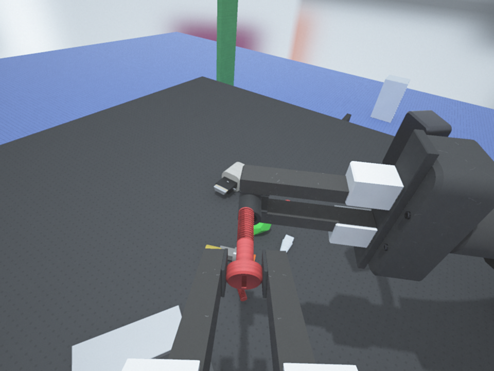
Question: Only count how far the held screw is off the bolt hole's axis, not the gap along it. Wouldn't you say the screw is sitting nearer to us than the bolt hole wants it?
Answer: Yes
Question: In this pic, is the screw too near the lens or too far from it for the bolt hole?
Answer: Too near
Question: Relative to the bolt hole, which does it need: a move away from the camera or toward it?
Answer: away
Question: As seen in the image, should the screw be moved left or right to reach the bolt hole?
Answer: Right
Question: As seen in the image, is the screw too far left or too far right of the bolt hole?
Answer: Too far left
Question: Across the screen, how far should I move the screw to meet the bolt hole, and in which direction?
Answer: 2 mm to the right
